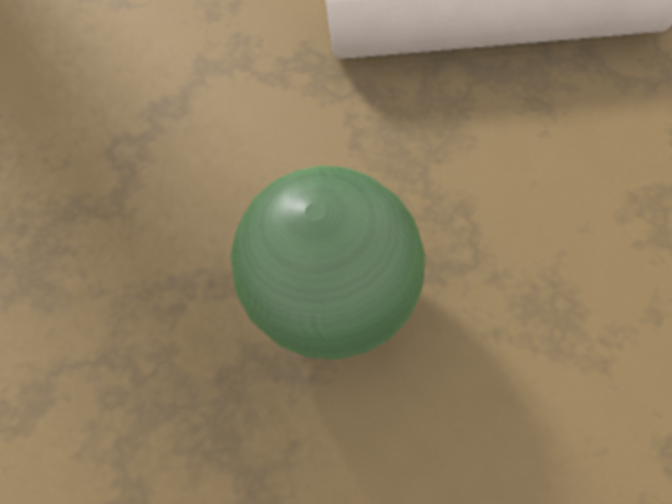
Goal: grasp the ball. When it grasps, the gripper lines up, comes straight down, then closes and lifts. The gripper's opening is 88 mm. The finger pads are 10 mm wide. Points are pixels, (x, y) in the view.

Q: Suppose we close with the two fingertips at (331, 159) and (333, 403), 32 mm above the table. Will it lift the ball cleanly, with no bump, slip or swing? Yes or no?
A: Yes
